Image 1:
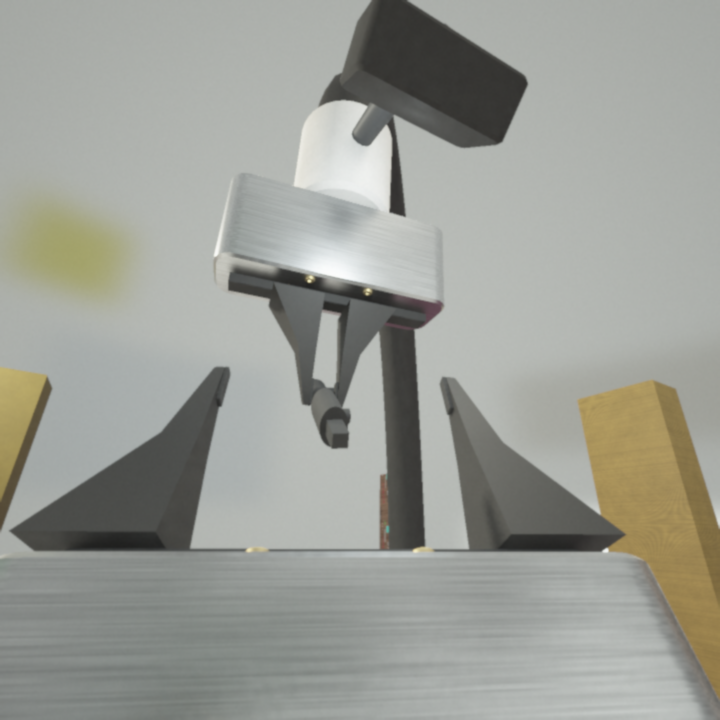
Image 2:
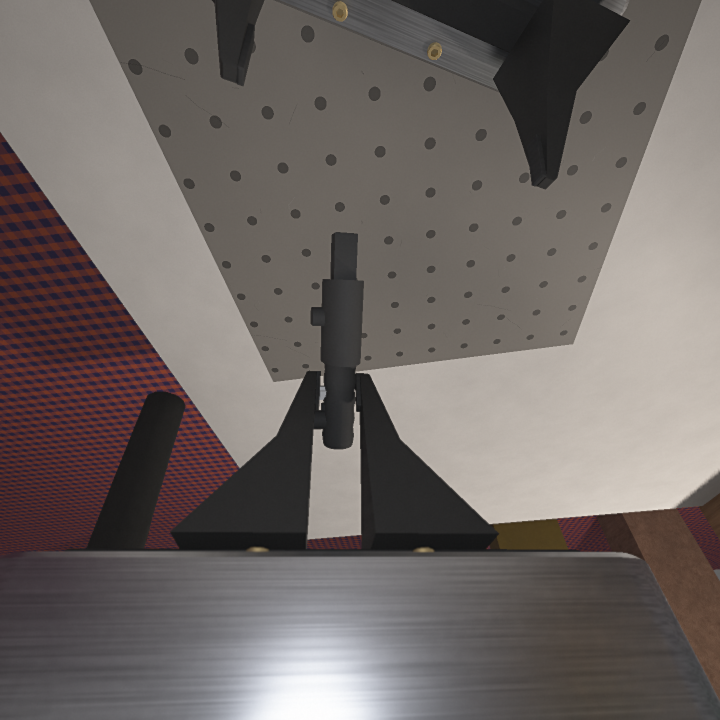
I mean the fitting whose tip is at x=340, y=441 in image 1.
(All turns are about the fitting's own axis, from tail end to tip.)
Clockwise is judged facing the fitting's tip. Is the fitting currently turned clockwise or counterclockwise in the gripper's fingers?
counterclockwise
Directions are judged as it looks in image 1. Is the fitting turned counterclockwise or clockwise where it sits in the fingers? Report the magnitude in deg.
8° counterclockwise
